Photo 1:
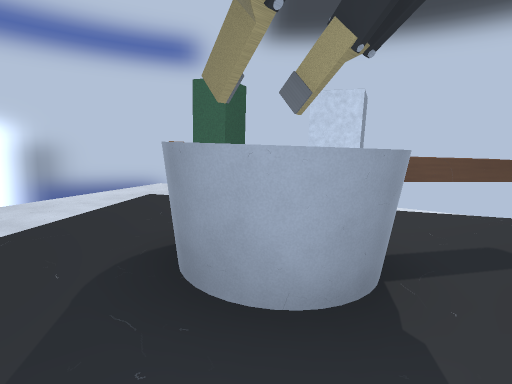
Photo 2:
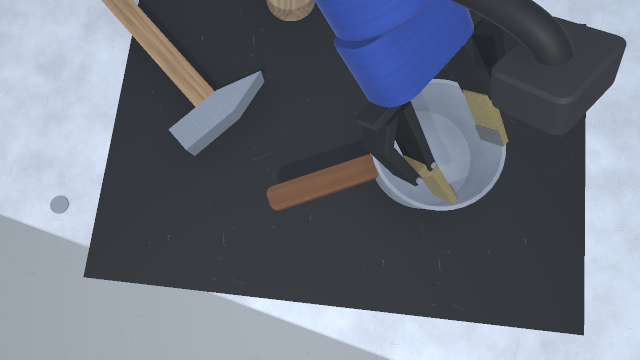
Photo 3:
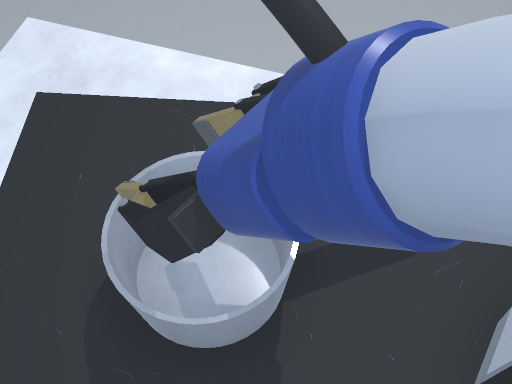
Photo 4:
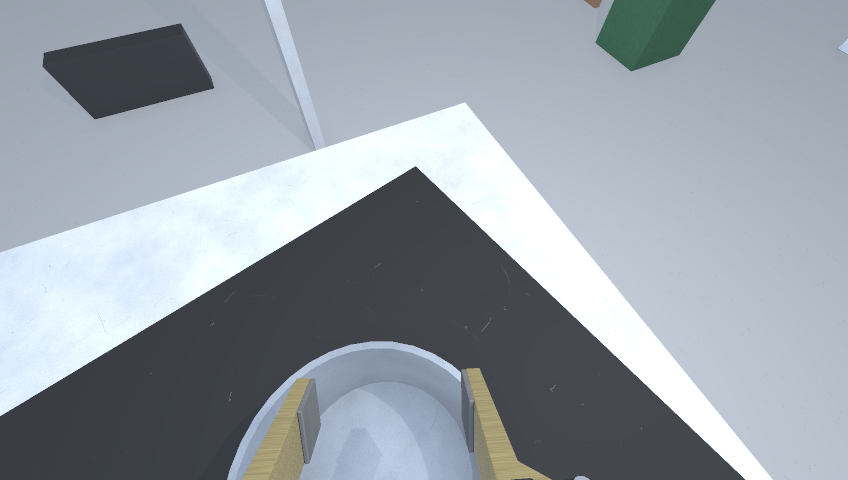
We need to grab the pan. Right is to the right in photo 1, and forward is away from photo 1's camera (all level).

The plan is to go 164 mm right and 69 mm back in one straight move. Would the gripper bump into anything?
No
